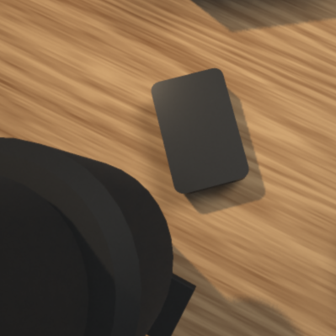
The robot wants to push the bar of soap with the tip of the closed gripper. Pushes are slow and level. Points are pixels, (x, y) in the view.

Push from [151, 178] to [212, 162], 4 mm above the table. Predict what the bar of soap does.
It slides, and turns counterclockwise by about 35° (seen from above).
